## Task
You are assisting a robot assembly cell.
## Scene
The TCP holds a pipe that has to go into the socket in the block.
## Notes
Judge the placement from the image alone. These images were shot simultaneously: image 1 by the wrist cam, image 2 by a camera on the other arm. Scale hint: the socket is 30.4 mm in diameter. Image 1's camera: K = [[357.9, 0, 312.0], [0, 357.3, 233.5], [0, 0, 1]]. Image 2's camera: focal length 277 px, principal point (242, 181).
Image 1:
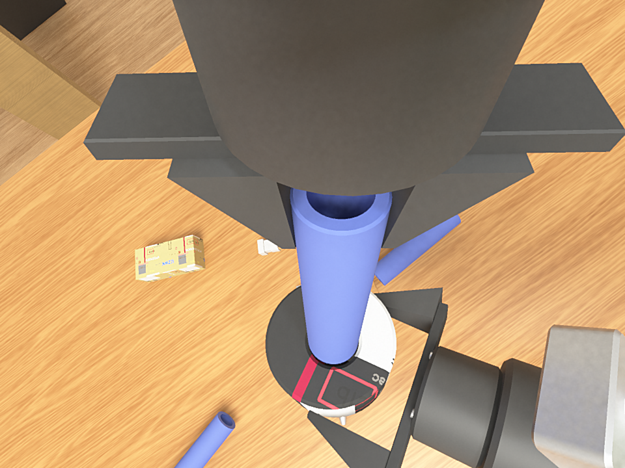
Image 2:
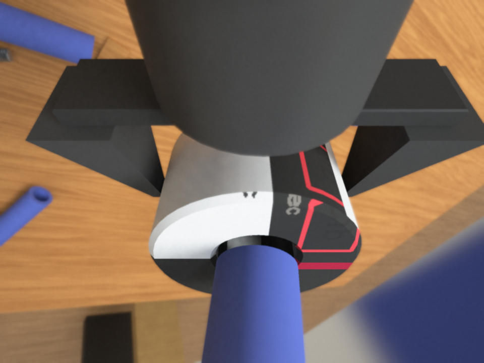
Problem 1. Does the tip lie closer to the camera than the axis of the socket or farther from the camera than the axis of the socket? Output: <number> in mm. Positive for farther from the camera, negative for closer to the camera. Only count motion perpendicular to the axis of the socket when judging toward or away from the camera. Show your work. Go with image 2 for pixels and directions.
Image 2: tip at (256, 267), socket at (256, 259)
Image 1: tip at (333, 338), socket at (333, 339)
Let g be the gap along the axis, d the offset away from image 2's camera, and s the offset to the right in image 2
s ≈ 0.0 mm
In image 2 it looks 2.9 mm out along the axis: 0.89 g + 0.45 d = 2.9
In image 1 it looks 0.0 mm across the axis (right is positive): -0.84 d - 0.55 s = 0.0
Solving: g = 3.3 mm, d = 0.0 mm
Final answer: 0.0
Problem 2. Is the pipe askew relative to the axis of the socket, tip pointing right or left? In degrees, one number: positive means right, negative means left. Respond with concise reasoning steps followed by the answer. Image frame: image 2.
Tip at (256, 267)
20 mm back along its center line: (254, 325)
If it were straight, that would be at (258, 327)
The difference has a component of 4.4 px left
At about 3.17 px/mm, that's 4.4 / 3.17 = 1.4 mm
Its back end leans asin(1.4 / 20) = 4° that way, so its tip points right
Final answer: 4
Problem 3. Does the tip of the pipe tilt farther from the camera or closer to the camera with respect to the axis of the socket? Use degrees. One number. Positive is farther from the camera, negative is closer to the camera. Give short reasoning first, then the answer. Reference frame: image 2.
If it were straight, the pipe would be seen about 65° from end-on
It's seen about 62° from end-on
Its back end leans 65 - 62 = 3° closer to the camera, so its tip points farther from the camera
Final answer: 3
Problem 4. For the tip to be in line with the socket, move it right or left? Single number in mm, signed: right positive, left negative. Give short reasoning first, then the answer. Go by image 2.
Tip at (256, 267), socket at (256, 259)
Gap along the axis ≈ 3.2 mm
Pushed straight in, it lands at (256, 259)
Its miss has a component of 0.1 px left
Scale that way ≈ 2.68 px/mm
Offset = 0.1 / 2.68 = 0.0 mm
Final answer: 0.0
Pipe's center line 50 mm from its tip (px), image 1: (334, 303)
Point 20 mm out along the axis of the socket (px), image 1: (331, 329)
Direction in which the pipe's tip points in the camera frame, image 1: [0.03, 0.57, 0.82]
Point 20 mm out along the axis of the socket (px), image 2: (258, 316)
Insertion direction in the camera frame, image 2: [0.00, -0.74, 0.67]
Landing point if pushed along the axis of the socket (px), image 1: (333, 339)
